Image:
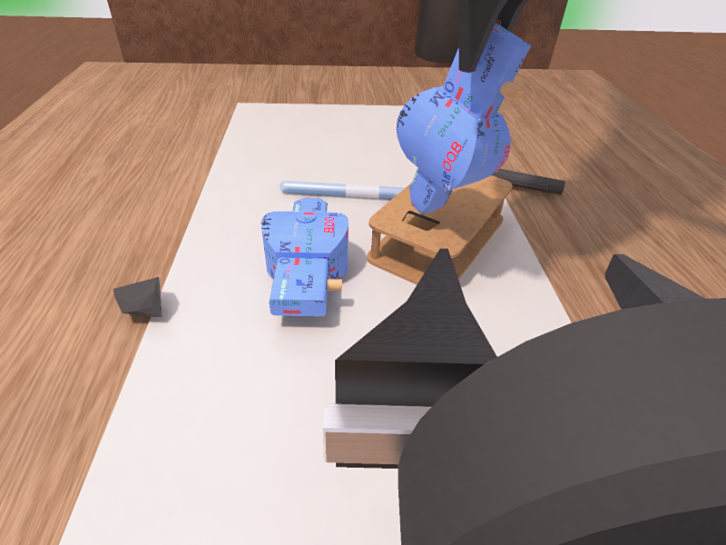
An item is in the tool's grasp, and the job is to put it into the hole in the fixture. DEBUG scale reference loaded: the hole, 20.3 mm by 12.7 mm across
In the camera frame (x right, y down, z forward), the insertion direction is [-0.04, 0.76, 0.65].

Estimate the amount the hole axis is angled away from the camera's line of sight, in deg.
56.3
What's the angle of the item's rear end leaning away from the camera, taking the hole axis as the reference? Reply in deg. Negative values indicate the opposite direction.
-3.4
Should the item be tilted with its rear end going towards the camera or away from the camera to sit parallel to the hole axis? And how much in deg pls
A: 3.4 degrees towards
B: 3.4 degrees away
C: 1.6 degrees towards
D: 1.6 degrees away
B
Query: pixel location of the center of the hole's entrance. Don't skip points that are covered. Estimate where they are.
[419, 221]
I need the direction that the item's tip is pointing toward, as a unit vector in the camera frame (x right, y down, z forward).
[-0.26, 0.67, 0.70]
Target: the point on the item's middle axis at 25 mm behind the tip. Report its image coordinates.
[437, 169]
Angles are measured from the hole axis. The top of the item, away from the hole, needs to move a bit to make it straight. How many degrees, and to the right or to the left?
13.7° to the left
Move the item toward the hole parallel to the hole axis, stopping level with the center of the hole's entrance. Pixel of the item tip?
[418, 222]
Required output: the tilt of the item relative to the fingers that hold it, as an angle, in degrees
15.0
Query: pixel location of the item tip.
[420, 207]
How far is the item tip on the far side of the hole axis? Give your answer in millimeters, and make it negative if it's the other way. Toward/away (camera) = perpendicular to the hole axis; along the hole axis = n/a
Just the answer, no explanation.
-2
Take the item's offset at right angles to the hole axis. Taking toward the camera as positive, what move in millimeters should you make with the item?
-2 mm
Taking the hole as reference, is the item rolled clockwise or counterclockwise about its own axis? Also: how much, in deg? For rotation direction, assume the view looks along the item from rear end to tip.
17.1 degrees clockwise
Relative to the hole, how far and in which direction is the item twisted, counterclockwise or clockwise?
It's twisted 17.1° clockwise.
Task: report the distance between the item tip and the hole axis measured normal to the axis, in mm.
2
